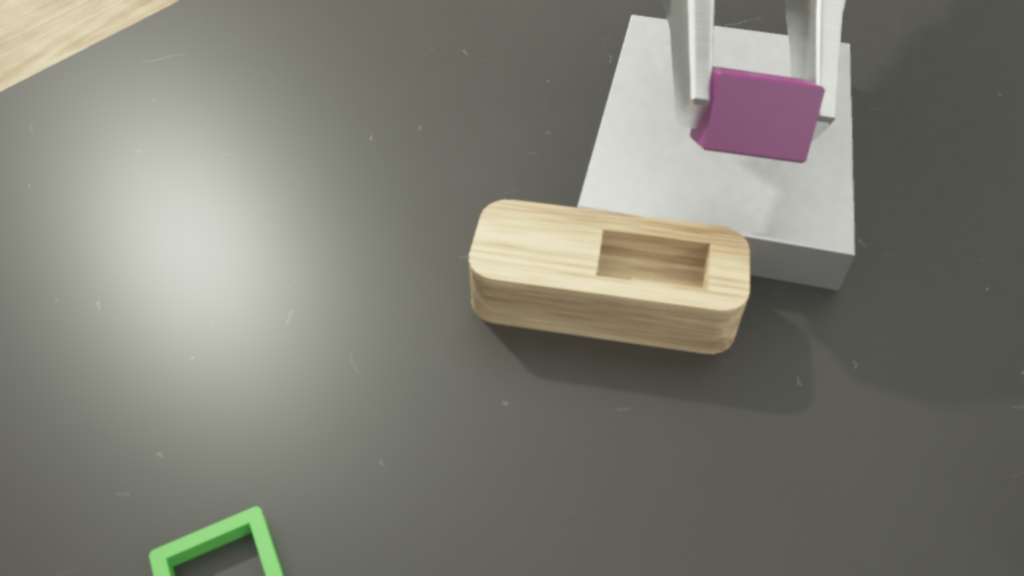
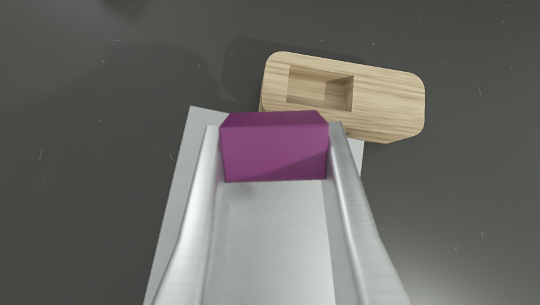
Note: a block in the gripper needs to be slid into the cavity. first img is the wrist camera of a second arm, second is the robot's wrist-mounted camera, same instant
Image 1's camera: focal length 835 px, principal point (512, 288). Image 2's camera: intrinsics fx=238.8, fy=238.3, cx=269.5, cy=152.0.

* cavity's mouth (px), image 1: (653, 259)
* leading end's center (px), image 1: (745, 150)
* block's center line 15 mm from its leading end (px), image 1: (757, 103)
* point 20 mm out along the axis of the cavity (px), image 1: (662, 214)
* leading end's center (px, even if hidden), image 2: (273, 134)
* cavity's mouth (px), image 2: (320, 88)
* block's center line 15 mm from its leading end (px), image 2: (274, 146)
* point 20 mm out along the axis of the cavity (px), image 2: (335, 70)
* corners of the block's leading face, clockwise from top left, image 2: (232, 114), (313, 111), (312, 152), (236, 154)
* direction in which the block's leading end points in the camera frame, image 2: [0.00, -0.36, 0.93]
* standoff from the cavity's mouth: 21.2 mm
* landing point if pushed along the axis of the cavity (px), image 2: (267, 143)
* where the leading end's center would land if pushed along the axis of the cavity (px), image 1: (732, 199)
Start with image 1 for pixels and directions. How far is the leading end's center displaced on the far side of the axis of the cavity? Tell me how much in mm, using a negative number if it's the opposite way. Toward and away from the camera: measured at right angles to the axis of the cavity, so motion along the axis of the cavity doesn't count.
+34.6
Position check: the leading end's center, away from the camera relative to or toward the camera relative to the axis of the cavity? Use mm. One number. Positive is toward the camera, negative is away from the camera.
-34.6
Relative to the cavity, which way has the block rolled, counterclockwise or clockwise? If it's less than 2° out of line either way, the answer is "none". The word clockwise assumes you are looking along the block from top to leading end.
counterclockwise
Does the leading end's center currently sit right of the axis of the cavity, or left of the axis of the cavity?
right
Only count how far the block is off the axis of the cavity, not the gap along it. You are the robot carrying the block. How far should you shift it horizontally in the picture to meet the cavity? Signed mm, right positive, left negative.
-19.9 mm
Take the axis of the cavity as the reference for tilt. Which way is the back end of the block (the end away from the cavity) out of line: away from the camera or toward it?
Away from the camera
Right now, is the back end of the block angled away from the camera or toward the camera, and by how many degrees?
Away from the camera, 29.3 degrees
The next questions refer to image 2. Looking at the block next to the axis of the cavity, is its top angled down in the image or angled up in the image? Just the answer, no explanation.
down
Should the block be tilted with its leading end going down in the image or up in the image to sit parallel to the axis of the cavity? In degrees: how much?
down, 28.6°
